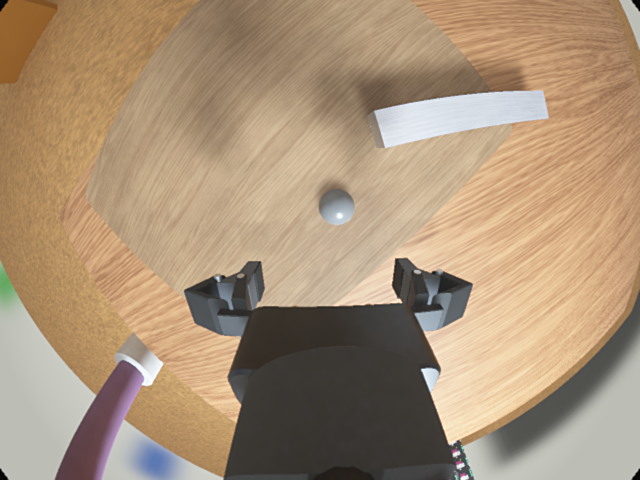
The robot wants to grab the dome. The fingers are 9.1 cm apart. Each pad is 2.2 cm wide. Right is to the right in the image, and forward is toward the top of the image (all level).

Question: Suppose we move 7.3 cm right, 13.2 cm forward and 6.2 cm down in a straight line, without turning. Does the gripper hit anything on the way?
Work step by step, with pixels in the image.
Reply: Path of the gripper's tip: (328, 274) to (412, 97)
Height above the table: 8.0 cm to 1.9 cm
After 13.2 cm, a finger hits the steel bar at (451, 116).
Answer: Yes.
